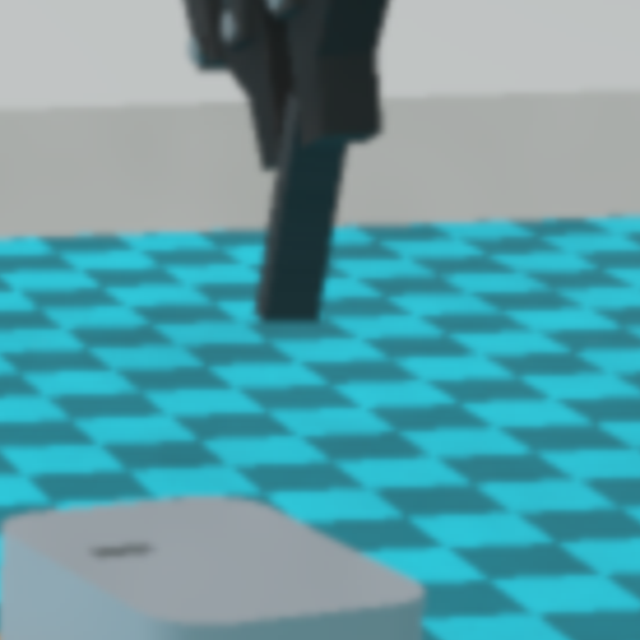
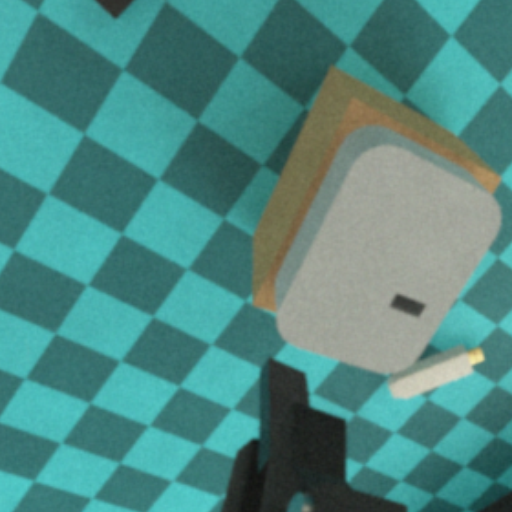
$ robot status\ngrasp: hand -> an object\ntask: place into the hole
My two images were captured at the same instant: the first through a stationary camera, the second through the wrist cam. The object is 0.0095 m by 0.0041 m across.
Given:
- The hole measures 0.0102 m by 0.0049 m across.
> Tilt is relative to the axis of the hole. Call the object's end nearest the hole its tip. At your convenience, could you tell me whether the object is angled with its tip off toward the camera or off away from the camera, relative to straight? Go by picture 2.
Away
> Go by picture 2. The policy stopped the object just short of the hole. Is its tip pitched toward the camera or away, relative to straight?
Its tip is pitched away from the camera.
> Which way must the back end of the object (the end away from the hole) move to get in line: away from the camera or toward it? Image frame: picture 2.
Away from the camera
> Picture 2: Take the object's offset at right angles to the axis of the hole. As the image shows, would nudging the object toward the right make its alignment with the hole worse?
No
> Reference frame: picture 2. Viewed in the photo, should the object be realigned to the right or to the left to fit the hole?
Right
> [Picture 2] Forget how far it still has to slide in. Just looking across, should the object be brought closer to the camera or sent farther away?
farther away
